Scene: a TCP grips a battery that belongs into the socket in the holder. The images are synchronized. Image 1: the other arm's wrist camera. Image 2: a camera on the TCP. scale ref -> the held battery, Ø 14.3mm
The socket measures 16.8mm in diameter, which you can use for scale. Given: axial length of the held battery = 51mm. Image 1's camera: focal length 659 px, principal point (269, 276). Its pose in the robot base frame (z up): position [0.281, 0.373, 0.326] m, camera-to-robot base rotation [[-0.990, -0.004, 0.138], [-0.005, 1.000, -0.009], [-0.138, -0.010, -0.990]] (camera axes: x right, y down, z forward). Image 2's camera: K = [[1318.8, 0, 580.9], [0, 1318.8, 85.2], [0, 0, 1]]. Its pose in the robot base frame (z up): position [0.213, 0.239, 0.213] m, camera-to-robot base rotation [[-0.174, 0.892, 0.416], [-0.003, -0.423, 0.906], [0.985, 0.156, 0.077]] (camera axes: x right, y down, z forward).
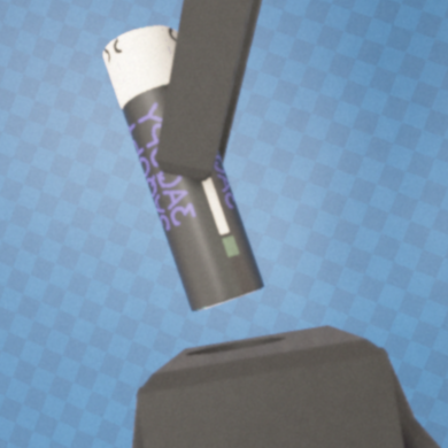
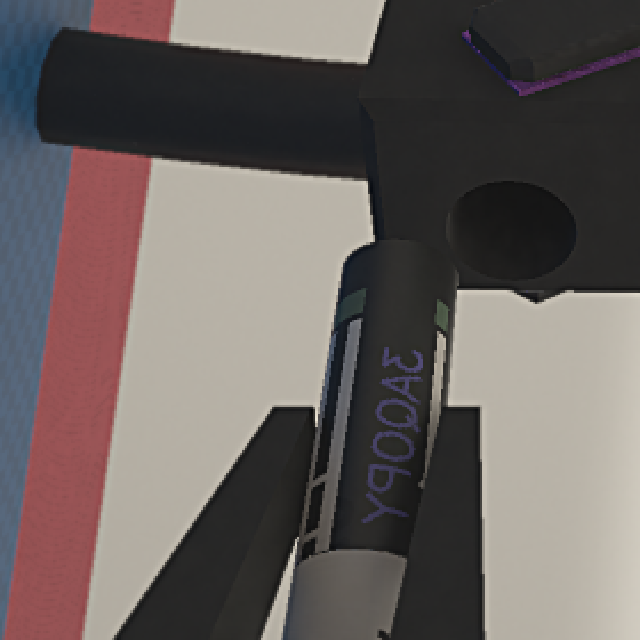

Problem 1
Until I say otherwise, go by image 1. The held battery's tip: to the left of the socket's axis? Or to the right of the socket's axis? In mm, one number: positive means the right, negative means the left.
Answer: 0.0
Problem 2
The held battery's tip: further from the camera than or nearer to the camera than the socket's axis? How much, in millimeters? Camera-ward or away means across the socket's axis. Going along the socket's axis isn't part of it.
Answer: 13.2 mm further
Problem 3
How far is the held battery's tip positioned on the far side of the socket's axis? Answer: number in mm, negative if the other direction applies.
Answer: 13.2
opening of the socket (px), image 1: (236, 345)
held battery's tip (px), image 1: (228, 300)
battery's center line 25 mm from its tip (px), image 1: (184, 172)
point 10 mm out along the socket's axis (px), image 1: (226, 285)
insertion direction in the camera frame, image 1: [0.16, 0.99, -0.03]
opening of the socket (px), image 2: (511, 232)
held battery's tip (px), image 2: (400, 273)
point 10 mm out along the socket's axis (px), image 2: (506, 286)
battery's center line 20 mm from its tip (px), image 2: (383, 415)
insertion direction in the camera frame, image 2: [0.02, -0.57, 0.82]
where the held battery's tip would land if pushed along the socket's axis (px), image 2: (408, 233)
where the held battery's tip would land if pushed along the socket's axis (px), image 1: (235, 341)
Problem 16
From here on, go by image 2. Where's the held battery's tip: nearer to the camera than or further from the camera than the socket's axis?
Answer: further
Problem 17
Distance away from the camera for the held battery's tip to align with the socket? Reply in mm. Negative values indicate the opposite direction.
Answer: -2.5
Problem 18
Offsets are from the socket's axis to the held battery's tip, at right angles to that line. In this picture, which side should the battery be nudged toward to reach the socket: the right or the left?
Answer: It should be nudged toward the right.
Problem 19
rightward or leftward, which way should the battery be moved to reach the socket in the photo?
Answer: rightward
